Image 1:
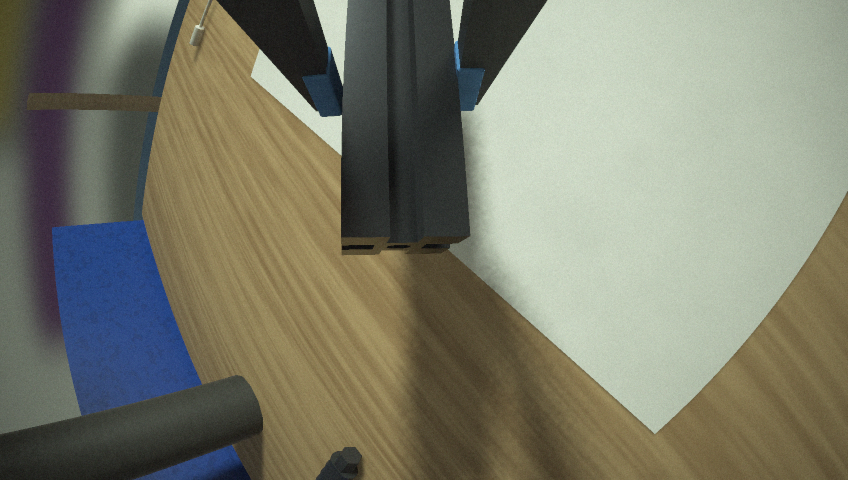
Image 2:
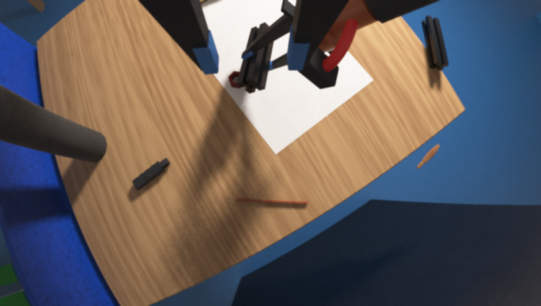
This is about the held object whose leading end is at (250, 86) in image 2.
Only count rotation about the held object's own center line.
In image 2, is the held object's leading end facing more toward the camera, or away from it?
Toward
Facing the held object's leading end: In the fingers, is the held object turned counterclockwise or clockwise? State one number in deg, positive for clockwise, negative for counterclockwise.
10
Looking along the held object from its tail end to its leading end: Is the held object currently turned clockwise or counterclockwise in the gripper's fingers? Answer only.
Counterclockwise
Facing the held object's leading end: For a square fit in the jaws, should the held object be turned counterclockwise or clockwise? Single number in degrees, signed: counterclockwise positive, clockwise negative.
10
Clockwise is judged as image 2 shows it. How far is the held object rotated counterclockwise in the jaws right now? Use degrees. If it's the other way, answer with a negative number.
-10
